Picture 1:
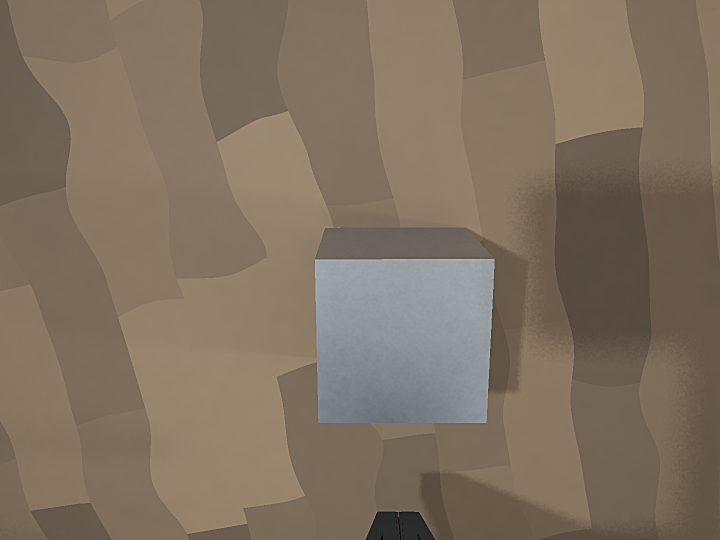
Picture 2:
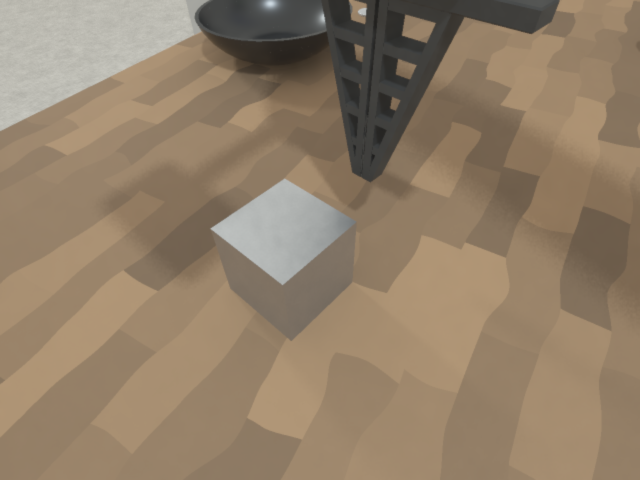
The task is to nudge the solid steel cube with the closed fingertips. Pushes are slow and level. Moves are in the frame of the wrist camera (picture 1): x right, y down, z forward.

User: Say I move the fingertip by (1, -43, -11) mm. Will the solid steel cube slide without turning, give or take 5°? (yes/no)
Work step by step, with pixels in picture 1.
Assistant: The push goes from (397, 525) to (404, 360).
In picture 1, it goes mostly up.
The center of mass is at (398, 316). Projected to the push's height, it's at (401, 334).
The push's line passes through the center of mass.
Pushing up, through the center of mass, slides it with almost no turn.
Answer: yes

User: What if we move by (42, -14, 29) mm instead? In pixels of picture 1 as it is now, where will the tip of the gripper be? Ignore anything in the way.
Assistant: (531, 439)
